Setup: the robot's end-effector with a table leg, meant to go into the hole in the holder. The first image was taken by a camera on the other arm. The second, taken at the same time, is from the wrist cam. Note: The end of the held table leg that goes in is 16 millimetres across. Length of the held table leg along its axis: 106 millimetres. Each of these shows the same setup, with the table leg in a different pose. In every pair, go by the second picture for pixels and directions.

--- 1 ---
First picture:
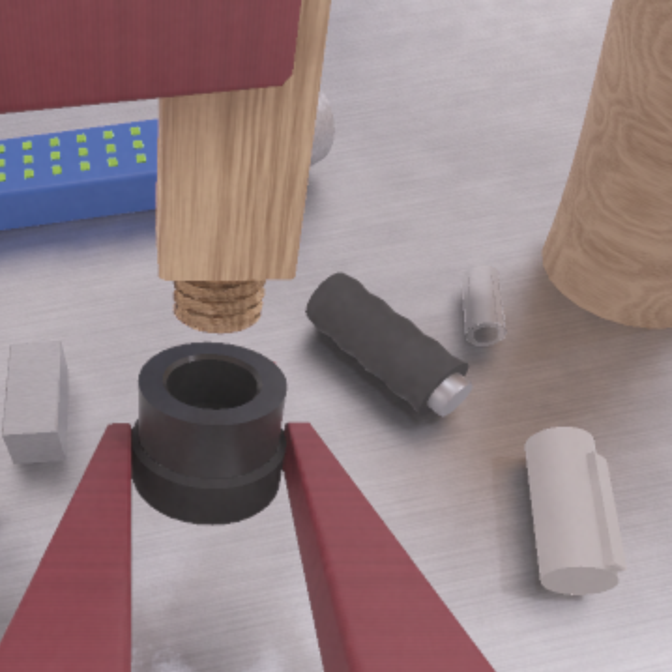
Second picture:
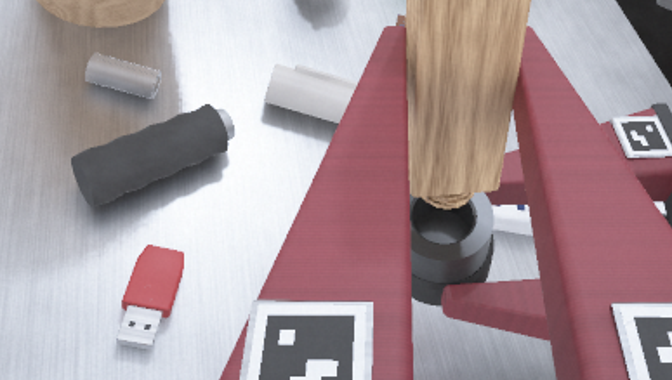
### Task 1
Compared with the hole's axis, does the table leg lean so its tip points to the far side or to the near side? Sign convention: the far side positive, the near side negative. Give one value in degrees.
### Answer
0

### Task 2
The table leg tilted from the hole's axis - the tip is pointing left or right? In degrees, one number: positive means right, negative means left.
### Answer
0

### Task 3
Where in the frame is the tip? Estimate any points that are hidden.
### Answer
(445, 184)

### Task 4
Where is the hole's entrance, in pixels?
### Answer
(442, 214)

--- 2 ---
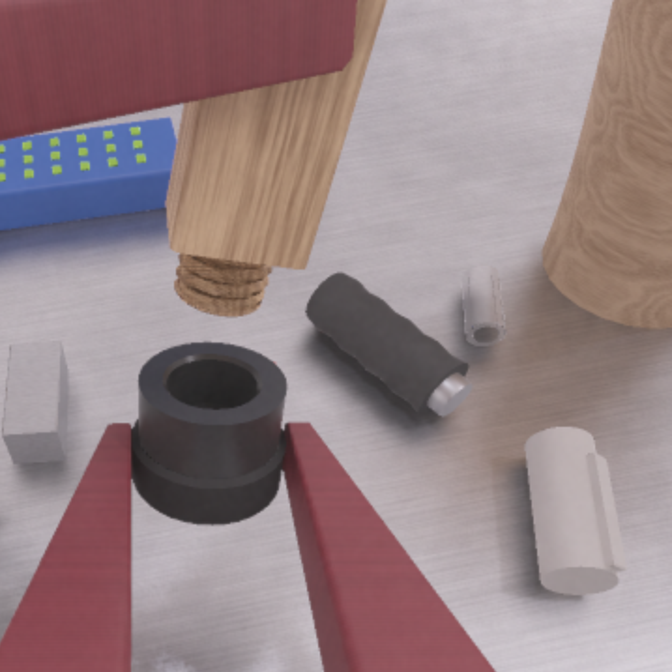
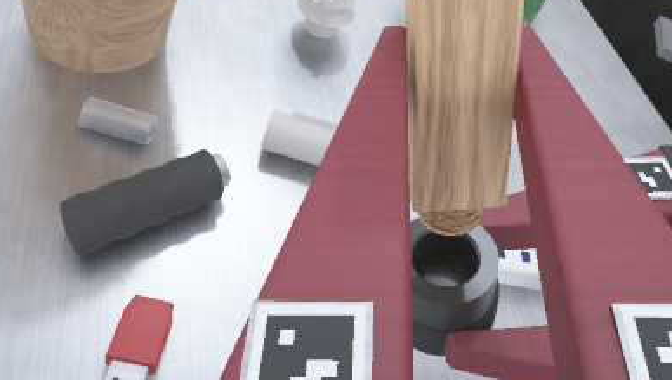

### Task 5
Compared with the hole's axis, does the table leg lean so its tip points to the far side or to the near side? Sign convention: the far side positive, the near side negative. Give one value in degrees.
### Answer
-9

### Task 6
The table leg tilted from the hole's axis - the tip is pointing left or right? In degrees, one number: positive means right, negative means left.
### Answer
1

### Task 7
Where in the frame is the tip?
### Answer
(449, 214)

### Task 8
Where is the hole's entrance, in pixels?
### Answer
(445, 255)

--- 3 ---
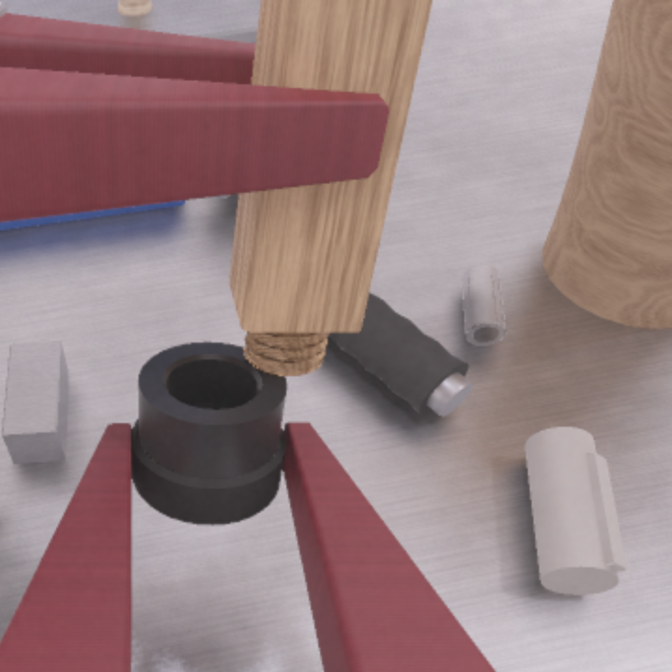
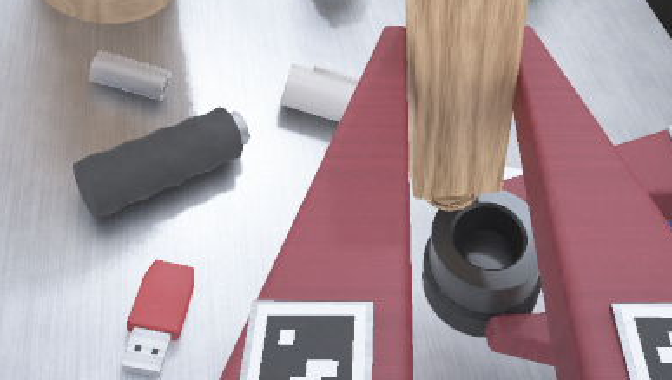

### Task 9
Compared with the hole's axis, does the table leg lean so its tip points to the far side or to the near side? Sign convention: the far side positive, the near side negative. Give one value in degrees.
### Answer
-1

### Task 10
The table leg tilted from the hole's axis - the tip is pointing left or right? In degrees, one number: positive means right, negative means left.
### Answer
1

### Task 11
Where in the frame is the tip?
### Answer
(449, 186)

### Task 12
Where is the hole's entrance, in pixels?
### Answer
(488, 235)
